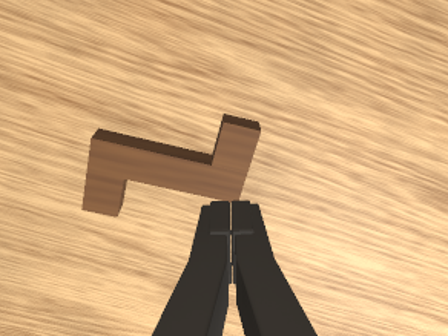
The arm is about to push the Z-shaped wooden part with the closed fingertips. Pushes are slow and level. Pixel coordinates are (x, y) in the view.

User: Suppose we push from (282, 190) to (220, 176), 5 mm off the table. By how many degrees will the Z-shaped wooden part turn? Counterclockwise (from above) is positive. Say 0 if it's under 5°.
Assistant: 0
